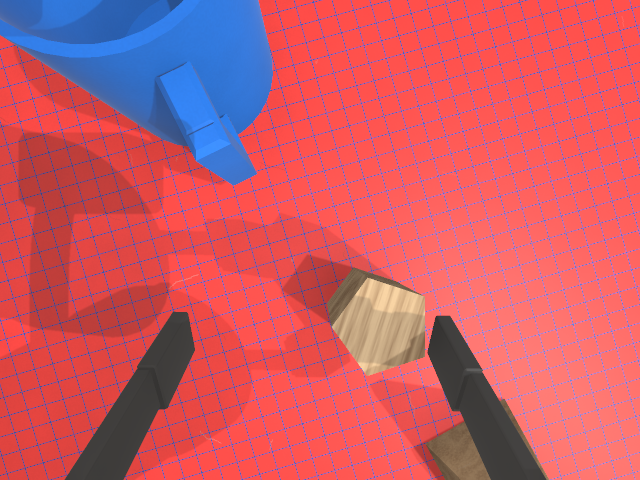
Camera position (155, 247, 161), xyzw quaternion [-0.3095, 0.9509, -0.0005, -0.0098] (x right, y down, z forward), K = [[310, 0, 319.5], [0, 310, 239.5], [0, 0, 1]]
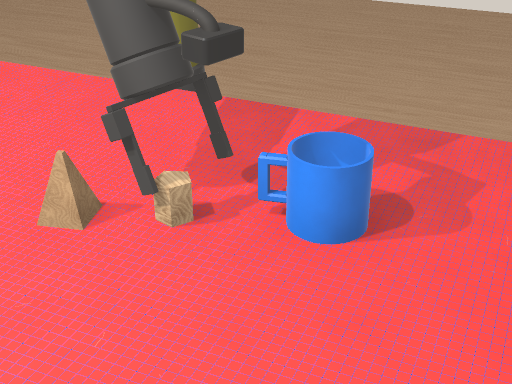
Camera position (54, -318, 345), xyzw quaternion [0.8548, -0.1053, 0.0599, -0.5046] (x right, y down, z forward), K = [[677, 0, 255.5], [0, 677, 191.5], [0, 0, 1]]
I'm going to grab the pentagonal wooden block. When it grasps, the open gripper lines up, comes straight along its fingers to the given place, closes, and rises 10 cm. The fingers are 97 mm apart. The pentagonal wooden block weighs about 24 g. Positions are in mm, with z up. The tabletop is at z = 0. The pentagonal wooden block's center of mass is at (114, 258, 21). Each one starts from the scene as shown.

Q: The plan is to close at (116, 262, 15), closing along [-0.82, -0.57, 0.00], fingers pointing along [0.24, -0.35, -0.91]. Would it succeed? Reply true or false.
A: true

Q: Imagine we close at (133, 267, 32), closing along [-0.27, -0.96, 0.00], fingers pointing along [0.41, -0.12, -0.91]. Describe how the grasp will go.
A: It's held firmly, and lifts cleanly.

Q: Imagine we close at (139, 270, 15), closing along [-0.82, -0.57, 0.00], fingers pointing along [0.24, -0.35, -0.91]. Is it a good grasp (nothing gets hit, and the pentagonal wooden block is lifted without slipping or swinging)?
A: Yes.
